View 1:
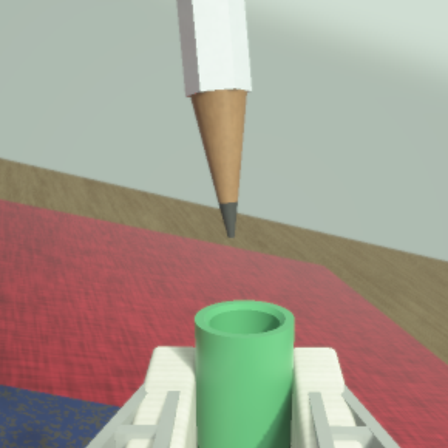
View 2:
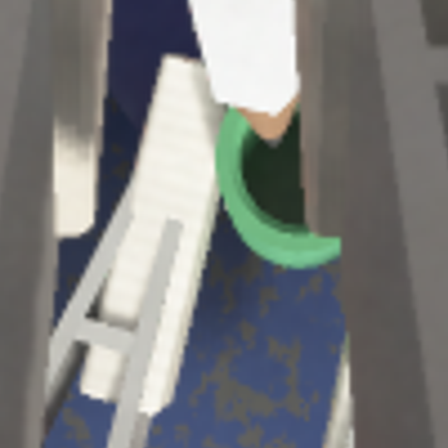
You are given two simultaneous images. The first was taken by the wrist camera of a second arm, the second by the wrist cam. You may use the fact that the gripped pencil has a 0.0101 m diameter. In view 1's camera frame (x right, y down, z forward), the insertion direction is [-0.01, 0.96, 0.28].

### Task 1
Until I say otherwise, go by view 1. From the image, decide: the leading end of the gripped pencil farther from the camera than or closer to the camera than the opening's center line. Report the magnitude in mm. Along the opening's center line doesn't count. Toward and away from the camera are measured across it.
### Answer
0 mm
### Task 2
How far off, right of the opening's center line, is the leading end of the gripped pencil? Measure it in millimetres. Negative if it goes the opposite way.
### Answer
-2
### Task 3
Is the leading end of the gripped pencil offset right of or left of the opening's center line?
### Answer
Left
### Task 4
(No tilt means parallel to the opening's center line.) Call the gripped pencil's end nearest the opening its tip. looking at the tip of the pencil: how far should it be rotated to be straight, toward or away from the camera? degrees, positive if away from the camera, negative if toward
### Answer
+10°
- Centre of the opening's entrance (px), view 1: (244, 317)
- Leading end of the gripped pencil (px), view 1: (231, 237)
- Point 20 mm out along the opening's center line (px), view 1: (245, 195)
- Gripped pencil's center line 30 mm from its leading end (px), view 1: (213, 38)
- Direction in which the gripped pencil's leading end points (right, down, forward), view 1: [0.08, 0.99, 0.11]
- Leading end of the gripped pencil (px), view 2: (274, 140)
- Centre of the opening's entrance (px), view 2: (299, 158)
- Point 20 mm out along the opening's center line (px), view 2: (298, 133)
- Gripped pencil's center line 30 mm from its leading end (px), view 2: (251, 16)
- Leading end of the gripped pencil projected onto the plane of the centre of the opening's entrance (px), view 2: (276, 157)
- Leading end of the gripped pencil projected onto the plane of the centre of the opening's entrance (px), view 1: (231, 318)
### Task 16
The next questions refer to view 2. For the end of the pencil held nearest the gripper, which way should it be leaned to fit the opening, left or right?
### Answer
right
